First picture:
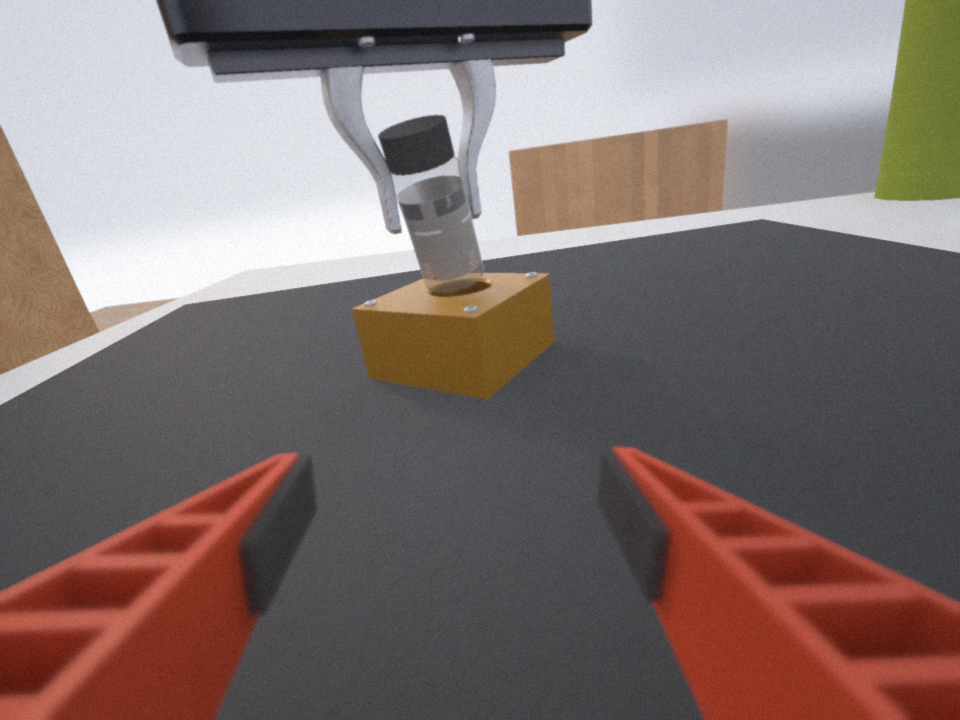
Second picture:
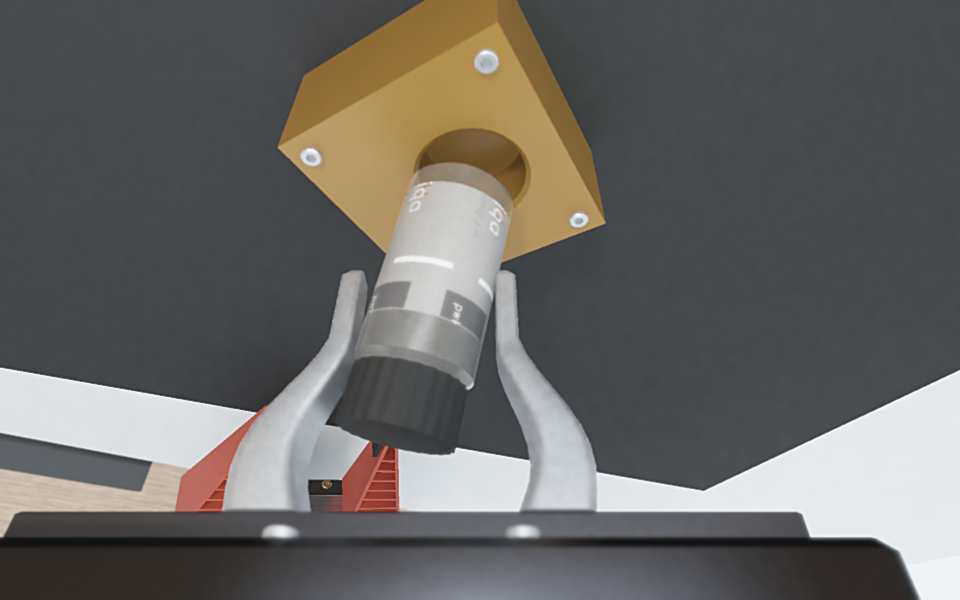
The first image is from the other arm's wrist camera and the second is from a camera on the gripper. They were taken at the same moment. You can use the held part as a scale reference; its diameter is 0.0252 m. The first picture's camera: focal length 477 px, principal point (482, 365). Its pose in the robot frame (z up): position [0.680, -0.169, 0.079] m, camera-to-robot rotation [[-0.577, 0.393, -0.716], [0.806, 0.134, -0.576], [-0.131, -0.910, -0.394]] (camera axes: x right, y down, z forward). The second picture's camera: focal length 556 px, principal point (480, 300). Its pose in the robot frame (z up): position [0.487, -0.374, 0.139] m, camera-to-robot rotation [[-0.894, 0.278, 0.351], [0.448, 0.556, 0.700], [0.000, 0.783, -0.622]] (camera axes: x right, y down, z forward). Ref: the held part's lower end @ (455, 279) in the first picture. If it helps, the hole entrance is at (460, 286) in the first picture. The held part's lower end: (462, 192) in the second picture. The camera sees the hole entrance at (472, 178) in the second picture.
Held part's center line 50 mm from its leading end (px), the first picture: (420, 156)
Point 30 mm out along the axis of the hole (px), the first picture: (449, 213)
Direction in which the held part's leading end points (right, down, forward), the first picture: [0.21, 0.75, 0.63]
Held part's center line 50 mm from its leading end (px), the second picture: (408, 389)
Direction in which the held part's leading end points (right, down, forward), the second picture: [0.21, -0.88, 0.44]
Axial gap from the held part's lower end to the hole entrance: 4 mm
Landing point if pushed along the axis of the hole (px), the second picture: (463, 182)
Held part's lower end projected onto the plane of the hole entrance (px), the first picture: (456, 288)
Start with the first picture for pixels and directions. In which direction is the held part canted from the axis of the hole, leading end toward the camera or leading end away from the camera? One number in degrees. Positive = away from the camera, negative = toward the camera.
16
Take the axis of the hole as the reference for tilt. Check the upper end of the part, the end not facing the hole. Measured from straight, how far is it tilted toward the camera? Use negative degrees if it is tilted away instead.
16°
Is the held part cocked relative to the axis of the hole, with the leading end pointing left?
No
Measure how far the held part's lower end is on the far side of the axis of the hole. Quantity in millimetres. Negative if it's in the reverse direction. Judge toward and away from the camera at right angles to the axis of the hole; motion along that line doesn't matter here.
-2
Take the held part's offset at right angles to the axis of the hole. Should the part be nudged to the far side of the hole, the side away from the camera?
Yes
